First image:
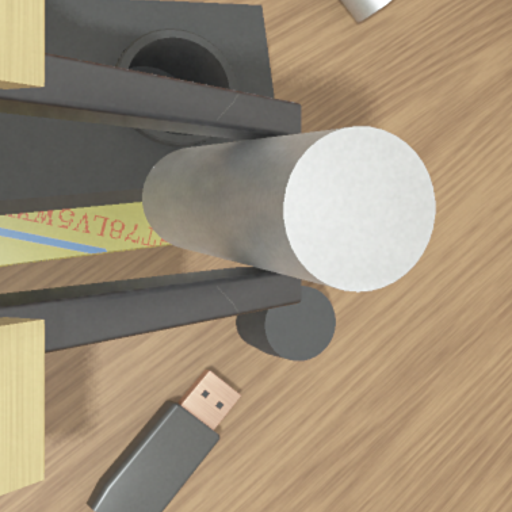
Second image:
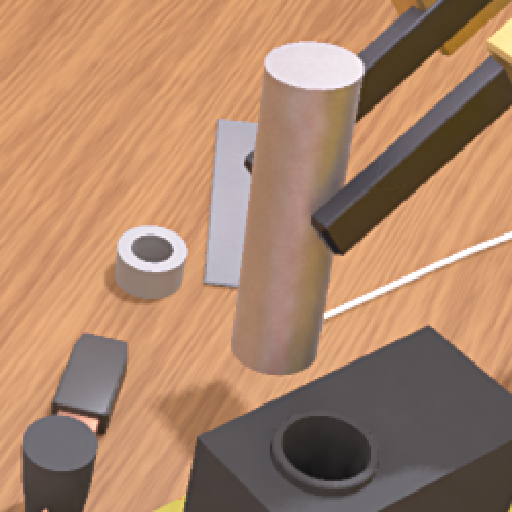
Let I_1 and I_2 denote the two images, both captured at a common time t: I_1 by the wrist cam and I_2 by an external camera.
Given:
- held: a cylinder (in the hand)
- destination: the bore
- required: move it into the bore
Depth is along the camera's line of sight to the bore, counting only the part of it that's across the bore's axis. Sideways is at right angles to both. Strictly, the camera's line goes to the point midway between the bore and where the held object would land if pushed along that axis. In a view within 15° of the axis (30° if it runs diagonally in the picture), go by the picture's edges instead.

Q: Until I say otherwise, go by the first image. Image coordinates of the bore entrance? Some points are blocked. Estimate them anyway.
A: (179, 86)
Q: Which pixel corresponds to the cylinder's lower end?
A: (197, 198)
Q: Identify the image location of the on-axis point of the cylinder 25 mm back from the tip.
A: (235, 200)
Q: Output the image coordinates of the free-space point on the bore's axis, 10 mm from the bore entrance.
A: (193, 76)
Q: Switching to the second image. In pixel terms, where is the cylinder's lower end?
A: (274, 348)
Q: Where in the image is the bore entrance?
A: (326, 447)
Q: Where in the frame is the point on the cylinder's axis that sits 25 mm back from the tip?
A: (286, 264)
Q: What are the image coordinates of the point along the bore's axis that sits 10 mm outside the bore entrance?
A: (333, 419)
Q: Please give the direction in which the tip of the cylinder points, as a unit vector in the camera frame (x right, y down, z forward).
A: [0.03, 0.76, 0.65]
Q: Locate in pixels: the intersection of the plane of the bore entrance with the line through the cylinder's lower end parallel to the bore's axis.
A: (267, 379)
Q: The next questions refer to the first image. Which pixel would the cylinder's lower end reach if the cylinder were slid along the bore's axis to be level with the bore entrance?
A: (182, 203)
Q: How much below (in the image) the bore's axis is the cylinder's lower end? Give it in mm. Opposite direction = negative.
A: 21.6
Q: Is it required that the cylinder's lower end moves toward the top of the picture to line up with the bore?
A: Yes
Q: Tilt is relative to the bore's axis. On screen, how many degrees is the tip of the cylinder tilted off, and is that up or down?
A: 5°, up
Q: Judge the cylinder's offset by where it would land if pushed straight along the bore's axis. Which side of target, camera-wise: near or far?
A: Near.
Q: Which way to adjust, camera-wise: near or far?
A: Far.
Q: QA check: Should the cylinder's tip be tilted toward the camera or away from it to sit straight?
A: The tip should be tilted 5° toward the camera.
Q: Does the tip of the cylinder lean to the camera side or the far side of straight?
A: It leans to the far side, by 5°.
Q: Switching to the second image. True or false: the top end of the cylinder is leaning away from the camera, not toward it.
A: True
